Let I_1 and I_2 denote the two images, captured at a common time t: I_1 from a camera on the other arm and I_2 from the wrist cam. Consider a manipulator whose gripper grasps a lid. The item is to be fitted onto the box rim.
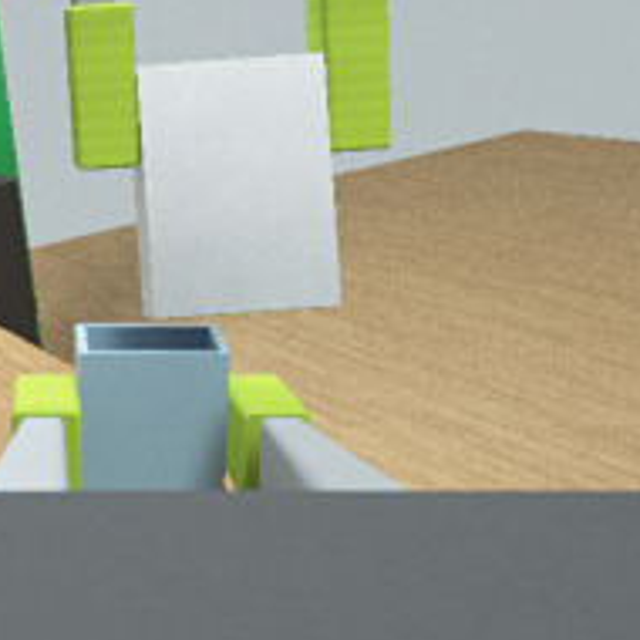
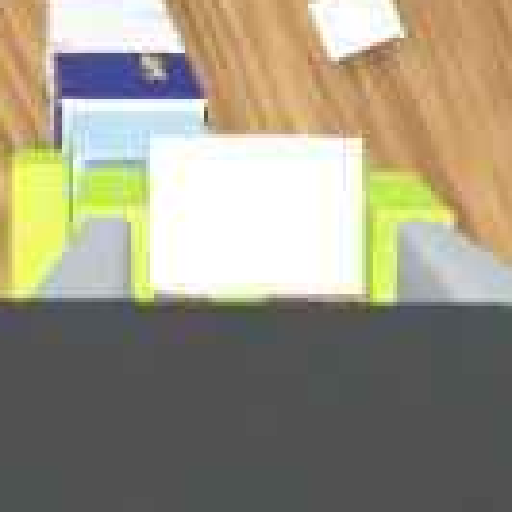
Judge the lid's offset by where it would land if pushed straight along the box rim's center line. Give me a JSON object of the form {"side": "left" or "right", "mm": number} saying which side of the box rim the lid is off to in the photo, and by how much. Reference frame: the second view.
{"side": "right", "mm": 11.3}
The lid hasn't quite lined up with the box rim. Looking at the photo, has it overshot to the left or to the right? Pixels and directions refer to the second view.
It has overshot to the right.
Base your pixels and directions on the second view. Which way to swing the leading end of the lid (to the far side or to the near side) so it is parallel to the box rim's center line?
Near side
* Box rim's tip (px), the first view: (150,338)
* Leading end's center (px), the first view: (237,313)
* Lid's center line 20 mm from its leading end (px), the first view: (226,162)
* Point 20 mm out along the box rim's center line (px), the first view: (154,189)
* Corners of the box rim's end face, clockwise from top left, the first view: (75,324), (216,324), (230,354), (79,354)
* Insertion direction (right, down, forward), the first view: [0.00, 0.96, 0.28]
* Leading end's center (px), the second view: (233,198)
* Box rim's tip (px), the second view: (144,198)
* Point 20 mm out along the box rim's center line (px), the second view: (158,252)
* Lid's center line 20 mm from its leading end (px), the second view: (246,208)
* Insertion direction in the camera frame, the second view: [-0.07, -0.26, 0.96]
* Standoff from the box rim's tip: 3.2 mm
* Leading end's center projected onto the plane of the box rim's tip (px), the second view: (230,190)
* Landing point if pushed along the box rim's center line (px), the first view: (236,336)
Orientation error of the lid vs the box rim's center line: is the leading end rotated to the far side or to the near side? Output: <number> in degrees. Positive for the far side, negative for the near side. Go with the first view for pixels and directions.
-15
